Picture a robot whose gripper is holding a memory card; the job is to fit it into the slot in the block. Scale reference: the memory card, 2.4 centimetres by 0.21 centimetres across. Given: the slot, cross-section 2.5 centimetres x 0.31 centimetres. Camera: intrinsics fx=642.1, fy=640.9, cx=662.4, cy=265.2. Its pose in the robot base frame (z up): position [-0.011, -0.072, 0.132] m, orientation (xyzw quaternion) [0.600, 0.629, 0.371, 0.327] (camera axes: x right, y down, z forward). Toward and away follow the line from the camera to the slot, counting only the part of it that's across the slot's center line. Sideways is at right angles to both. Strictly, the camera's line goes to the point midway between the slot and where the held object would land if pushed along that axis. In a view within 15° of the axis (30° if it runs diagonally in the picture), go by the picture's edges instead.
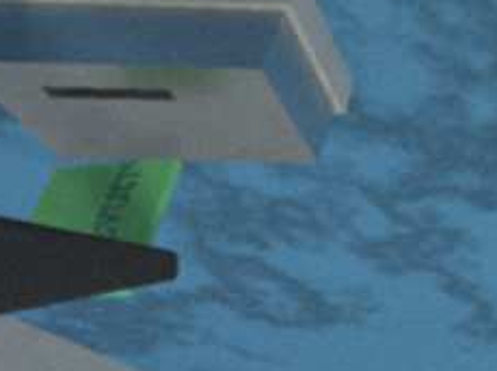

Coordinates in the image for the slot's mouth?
(109, 93)
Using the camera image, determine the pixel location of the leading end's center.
(120, 165)
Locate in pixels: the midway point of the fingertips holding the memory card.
(92, 265)
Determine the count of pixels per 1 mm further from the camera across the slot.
2.8
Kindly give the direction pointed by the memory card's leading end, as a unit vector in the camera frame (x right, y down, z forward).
[-0.11, -0.84, 0.53]
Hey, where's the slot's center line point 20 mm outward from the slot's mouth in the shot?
(66, 168)
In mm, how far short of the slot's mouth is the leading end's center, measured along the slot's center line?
12.4 mm
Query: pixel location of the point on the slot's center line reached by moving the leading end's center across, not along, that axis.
(83, 138)
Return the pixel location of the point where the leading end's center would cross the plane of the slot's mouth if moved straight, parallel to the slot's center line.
(142, 121)
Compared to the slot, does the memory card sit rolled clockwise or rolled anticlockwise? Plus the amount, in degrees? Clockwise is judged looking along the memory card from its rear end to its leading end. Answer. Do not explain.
anticlockwise, 4°
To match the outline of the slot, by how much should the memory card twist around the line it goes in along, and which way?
Clockwise, 4°.
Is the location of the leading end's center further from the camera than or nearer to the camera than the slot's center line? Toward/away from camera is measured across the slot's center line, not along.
further
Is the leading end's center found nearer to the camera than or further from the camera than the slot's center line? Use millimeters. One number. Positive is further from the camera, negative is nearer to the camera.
4.7
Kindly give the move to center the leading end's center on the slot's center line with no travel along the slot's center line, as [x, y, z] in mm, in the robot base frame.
[-8.2, -1.8, 0.0]
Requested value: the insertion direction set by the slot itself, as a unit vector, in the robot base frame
[0.00, 0.00, -1.00]
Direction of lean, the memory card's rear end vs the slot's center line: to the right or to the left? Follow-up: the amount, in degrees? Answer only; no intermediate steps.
right, 2°
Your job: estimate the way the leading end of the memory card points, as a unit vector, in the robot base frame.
[0.03, -0.07, -1.00]
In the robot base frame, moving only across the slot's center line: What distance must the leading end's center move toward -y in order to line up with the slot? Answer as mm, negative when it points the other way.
1.8
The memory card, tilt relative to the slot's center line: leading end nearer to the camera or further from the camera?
further
